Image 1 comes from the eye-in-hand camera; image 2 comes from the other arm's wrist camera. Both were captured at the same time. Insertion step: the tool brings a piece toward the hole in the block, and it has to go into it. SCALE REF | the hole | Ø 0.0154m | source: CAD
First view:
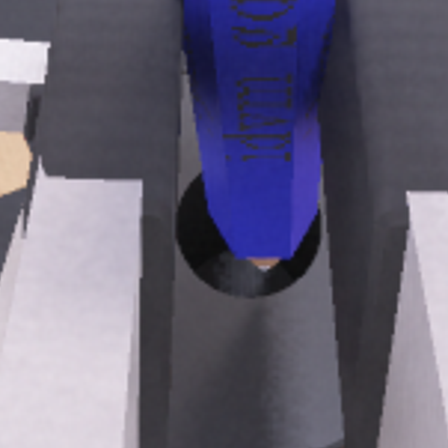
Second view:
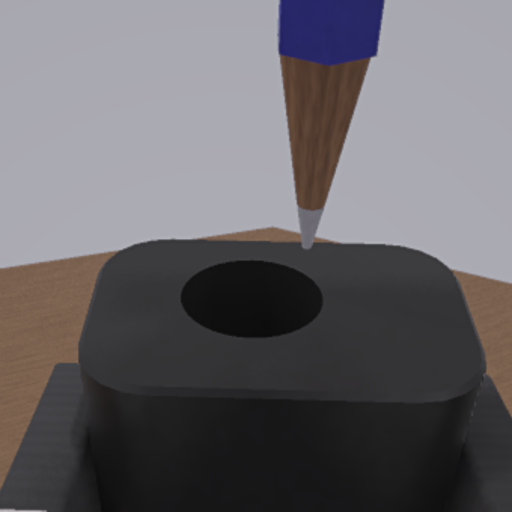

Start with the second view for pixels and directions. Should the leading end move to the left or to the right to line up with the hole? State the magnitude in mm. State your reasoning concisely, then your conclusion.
Leading end at (306, 246), hole at (251, 296)
Gap along the axis ≈ 5.3 mm
Pushed straight in, it lands at (302, 290)
Its miss has a component of 50.5 px to the right
Scale that way ≈ 9.22 px/mm
Offset = 50.5 / 9.22 = 5.5 mm
Final answer: left, 5.5 mm
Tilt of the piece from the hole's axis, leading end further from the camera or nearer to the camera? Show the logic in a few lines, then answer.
If it were straight, the piece would be seen about 61° from end-on
It's seen about 59° from end-on
Its rear end leans 61 - 59 = 2° nearer to the camera, so its leading end points further from the camera
Final answer: further
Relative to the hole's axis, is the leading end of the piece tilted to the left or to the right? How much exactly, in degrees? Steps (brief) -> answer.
Leading end at (306, 246)
10 mm back along its center line: (315, 153)
If it were straight, that would be at (315, 151)
The difference has a component of 0.1 px to the right
At about 10.53 px/mm, that's 0.1 / 10.53 = 0.0 mm
Its rear end leans asin(0.0 / 10) = 0° that way
Final answer: 0°
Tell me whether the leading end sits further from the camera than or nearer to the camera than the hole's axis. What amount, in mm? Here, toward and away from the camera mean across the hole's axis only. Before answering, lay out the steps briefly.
The second view: leading end at (306, 246), hole at (251, 296)
The first view: leading end at (264, 265), hole at (248, 225)
Let g be the gap along the axis, d the offset away from the second view's camera, and s the offset to the right in the second view
s ≈ 5.5 mm
In the second view it looks 5.3 mm out along the axis: 0.84 g + 0.53 d - 0.02 s = 5.3
In the first view it looks 1.9 mm across the axis (right is positive): 1.0 d + 0.04 s = 1.9
Solving: g = 5.4 mm, d = 1.7 mm
Final answer: further, 1.7 mm
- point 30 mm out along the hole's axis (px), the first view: (256, 133)
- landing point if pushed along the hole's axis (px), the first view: (263, 278)
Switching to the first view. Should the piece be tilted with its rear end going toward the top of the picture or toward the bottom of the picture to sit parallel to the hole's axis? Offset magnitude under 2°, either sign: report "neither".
neither
